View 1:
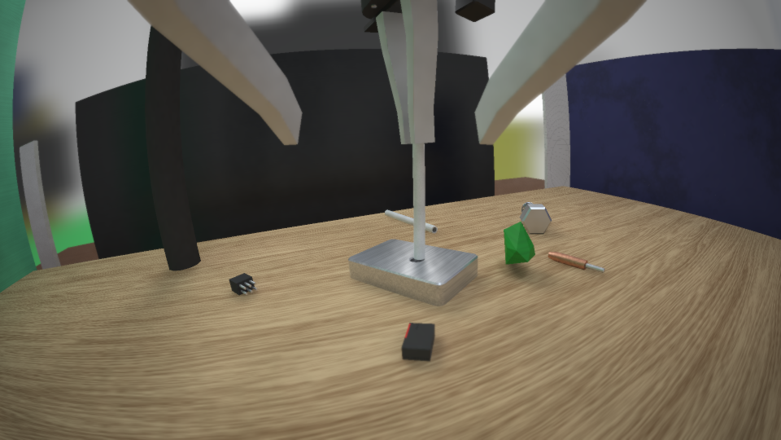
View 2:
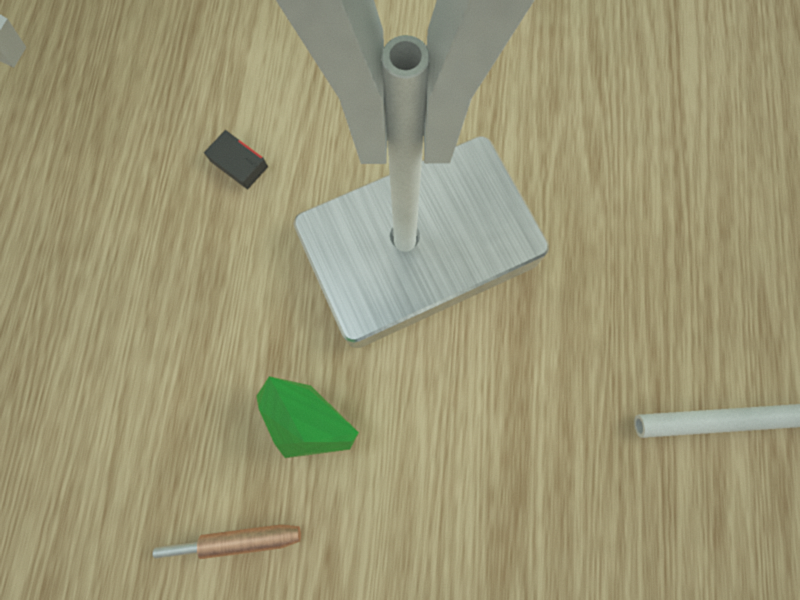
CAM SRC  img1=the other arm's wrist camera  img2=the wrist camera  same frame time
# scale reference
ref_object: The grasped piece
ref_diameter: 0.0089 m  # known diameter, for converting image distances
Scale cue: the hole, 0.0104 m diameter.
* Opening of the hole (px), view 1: [416, 259]
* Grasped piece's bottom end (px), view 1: [419, 257]
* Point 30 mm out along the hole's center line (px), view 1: [414, 222]
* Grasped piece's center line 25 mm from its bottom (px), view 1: [419, 227]
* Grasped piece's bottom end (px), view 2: [404, 241]
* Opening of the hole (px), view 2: [404, 235]
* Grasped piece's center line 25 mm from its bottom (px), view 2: [405, 221]
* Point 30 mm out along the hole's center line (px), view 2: [404, 205]
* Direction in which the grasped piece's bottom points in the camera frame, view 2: [0.01, 0.18, 0.98]
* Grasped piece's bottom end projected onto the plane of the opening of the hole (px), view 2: [404, 241]
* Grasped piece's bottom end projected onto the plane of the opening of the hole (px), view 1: [419, 258]
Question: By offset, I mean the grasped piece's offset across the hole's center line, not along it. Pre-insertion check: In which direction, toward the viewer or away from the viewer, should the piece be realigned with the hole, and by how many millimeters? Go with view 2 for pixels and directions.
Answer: Away from the viewer, 2 mm
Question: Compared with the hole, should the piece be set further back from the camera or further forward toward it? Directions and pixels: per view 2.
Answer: Further back
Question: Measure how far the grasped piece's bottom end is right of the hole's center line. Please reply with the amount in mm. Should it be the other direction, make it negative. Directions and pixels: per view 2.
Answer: 0
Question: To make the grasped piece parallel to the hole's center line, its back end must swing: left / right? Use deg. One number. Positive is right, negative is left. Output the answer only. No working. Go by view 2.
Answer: 0
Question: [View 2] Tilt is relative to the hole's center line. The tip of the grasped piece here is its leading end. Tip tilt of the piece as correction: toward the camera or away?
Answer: As correction, the tip should be tilted 3° toward the camera.
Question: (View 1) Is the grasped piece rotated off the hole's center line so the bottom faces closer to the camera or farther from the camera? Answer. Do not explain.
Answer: Closer
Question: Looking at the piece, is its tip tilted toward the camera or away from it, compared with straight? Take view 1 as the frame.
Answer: toward
